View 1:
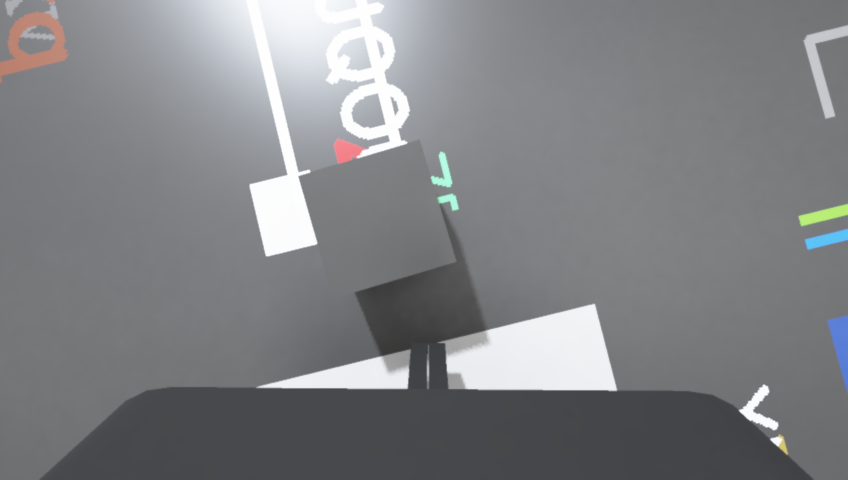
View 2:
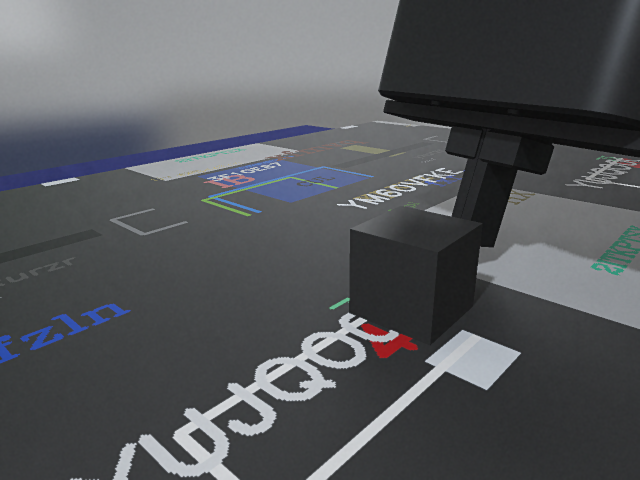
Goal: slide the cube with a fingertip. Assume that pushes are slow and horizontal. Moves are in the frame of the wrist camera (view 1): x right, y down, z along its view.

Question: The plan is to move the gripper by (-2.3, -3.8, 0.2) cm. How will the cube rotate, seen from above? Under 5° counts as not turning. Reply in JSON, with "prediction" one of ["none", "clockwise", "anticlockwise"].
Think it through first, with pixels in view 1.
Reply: The push goes from (428, 374) to (346, 237).
In view 1, it goes mostly up.
The center of mass is at (382, 223).
The push's line passes left of the center of mass.
Pushing up, left of the center of mass, turns it clockwise.
Answer: {"prediction": "clockwise"}
